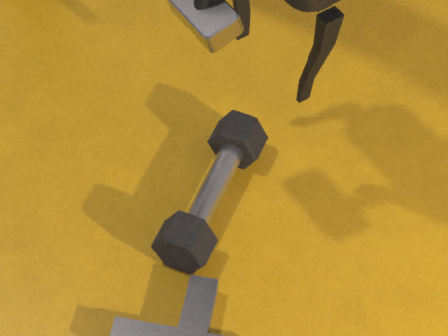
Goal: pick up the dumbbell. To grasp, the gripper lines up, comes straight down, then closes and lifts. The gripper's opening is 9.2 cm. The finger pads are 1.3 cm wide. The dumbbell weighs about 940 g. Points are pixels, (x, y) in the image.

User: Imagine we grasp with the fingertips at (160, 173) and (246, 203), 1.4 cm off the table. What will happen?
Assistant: It's held firmly, and lifts cleanly.
